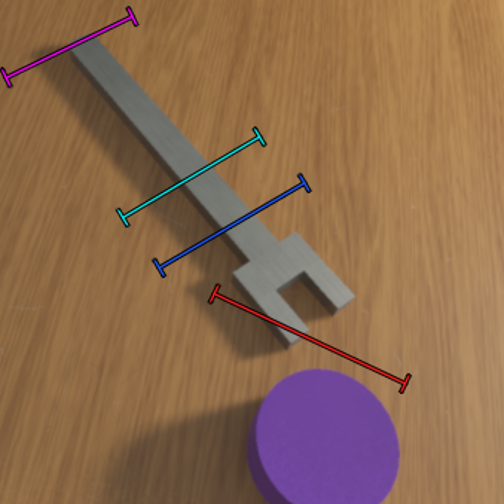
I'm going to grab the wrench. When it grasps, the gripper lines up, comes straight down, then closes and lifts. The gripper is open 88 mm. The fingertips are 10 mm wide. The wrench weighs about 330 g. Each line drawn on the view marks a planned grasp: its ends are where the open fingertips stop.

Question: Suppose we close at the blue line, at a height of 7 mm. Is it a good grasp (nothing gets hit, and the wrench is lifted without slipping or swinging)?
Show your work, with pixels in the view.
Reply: Open fingertips: (159, 267) and (304, 183)
Way in: clear.
The fingers overlap it by 3 mm from their tips.
Width at the pads: 16 mm
Once gripped, the pads press on it head-on.
Weight: about 330 g
Center of mass: (194, 177), 34 mm horizontally from the middle of where it's gripped
The pads can hold that.
Answer: Yes
